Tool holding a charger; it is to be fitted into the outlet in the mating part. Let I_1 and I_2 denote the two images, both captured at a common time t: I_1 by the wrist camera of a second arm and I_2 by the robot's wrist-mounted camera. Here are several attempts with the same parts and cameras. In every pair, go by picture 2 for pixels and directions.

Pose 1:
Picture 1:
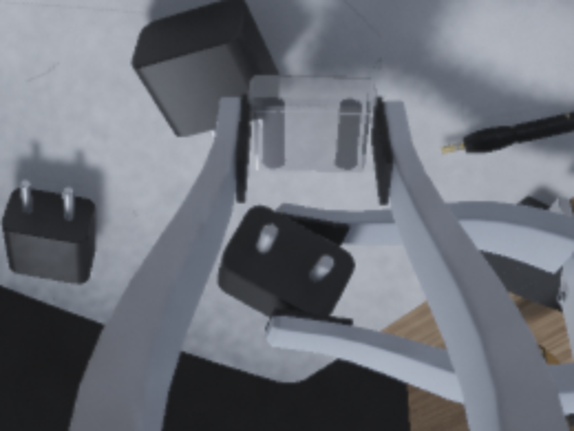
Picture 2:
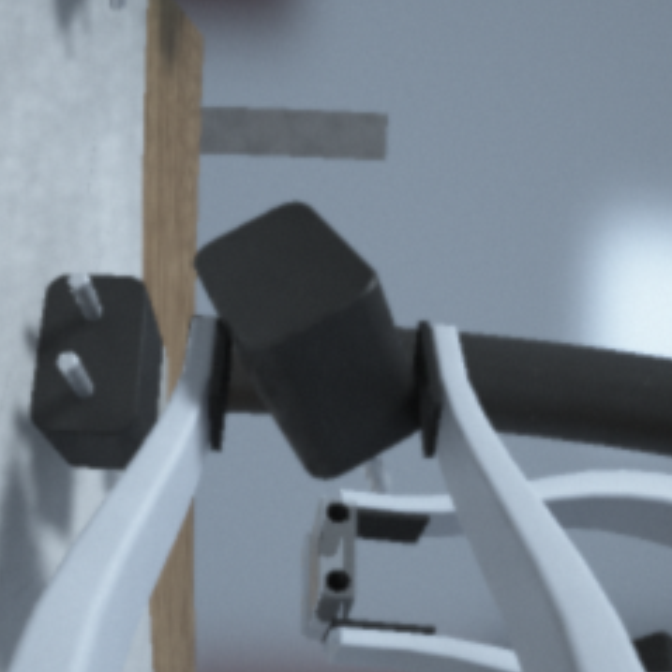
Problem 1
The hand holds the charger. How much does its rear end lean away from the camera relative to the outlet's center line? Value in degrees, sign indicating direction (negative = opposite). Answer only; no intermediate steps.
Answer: 1
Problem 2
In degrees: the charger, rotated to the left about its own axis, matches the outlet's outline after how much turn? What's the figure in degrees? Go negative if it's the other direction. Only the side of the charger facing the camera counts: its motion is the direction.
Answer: 25
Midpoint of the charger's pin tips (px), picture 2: [362, 460]
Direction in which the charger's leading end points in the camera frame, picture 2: [0.31, 0.72, 0.63]
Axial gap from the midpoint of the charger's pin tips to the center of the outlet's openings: 33.6 mm

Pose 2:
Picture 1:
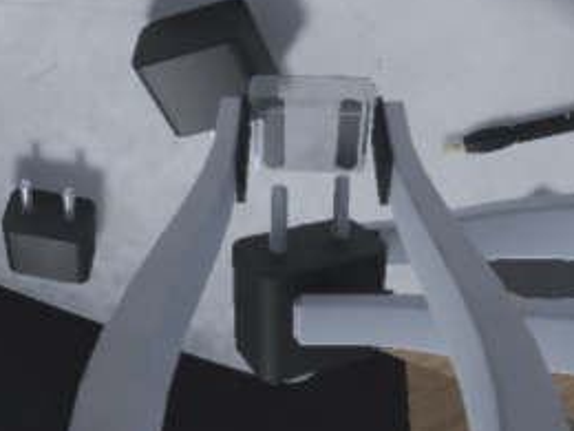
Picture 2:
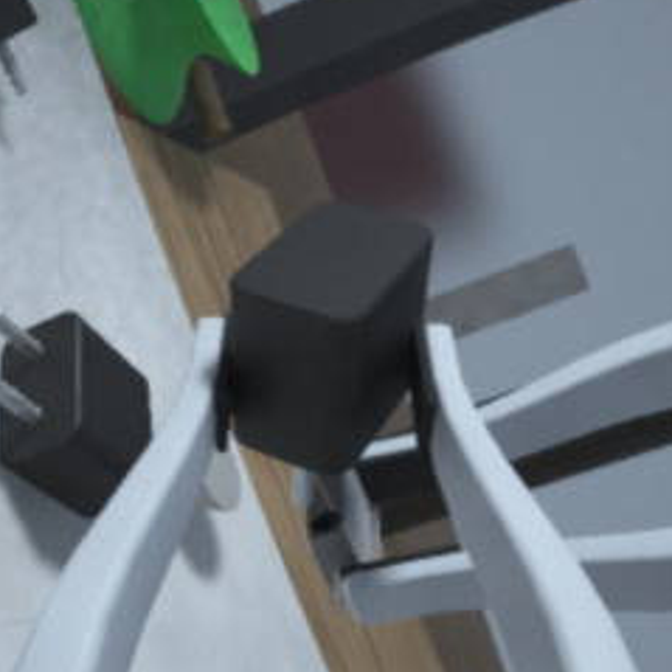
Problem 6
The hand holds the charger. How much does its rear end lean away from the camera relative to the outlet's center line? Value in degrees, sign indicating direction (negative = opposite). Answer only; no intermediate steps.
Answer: -7
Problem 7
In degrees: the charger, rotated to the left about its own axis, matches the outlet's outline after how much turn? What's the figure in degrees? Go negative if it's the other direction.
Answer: -27
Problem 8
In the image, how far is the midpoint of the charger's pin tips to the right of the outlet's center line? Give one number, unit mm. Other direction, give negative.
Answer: 1.5
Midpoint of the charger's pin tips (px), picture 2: [323, 472]
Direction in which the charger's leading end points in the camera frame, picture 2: [-0.05, 0.81, 0.59]
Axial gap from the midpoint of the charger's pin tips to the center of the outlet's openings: 5.4 mm
